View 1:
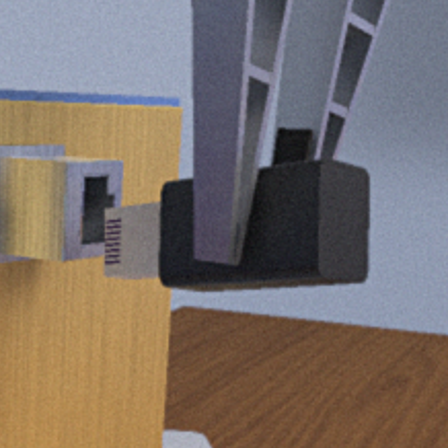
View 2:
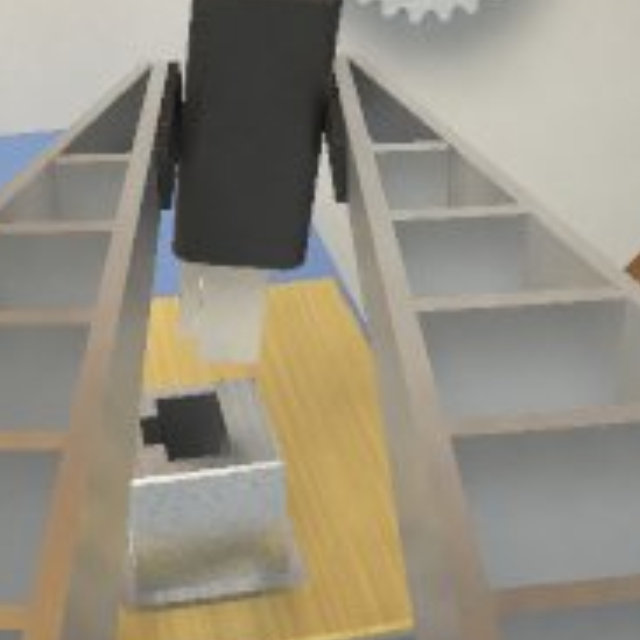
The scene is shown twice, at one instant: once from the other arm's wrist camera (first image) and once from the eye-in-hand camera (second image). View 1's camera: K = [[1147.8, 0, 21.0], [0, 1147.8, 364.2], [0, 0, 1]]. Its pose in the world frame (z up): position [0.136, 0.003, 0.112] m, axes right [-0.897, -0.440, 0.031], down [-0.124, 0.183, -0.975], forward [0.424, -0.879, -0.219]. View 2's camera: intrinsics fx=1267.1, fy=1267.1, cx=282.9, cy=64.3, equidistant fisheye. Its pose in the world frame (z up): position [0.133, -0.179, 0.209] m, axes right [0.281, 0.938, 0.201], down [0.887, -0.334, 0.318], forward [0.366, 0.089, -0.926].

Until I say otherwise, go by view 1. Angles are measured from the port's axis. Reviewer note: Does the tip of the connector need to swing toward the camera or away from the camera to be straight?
The tip needs to swing 7° toward the camera.
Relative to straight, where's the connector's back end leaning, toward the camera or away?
It's leaning toward the camera.
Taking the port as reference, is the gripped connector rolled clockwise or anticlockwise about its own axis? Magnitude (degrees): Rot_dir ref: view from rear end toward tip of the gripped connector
Clockwise, 10 degrees
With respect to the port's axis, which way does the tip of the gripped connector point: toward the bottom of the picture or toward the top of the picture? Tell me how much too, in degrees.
Down, 10 degrees
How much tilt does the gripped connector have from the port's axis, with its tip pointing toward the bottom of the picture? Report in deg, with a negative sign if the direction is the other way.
10
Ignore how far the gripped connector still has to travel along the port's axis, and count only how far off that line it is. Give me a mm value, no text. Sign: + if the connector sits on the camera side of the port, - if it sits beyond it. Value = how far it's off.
4.4
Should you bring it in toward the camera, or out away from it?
Out away from it
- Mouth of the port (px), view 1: (94, 210)
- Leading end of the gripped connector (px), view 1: (116, 244)
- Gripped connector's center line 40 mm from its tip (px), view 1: (316, 224)
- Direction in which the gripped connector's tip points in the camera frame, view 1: [-0.68, 0.00, 0.74]
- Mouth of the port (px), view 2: (193, 425)
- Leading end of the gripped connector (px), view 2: (226, 329)
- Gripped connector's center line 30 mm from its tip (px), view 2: (252, 95)
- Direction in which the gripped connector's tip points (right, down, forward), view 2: [-0.11, 0.87, 0.47]
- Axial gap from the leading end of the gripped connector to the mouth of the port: 8.9 mm
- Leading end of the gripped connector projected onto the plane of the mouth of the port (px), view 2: (230, 395)
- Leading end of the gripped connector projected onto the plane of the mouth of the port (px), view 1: (76, 239)
